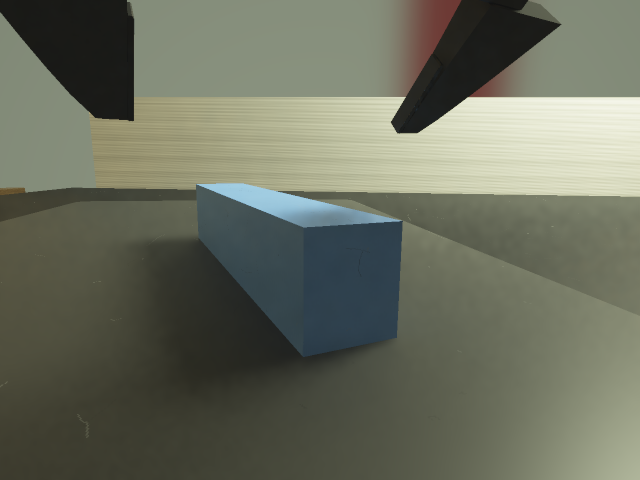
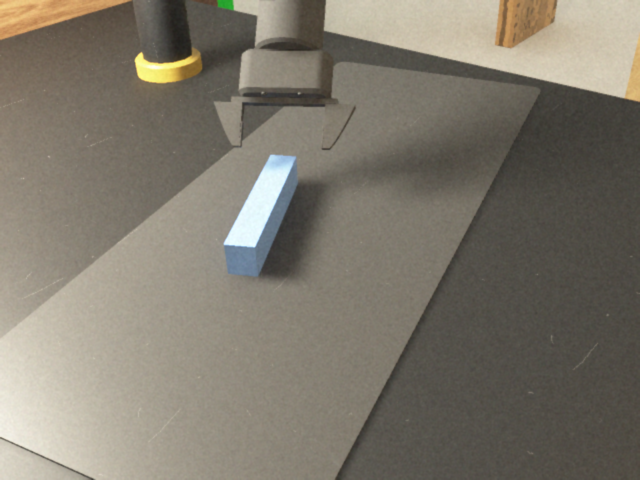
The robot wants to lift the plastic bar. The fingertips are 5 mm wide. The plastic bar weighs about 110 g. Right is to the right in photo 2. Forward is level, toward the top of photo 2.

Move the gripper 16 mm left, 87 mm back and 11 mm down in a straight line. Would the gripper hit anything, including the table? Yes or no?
No
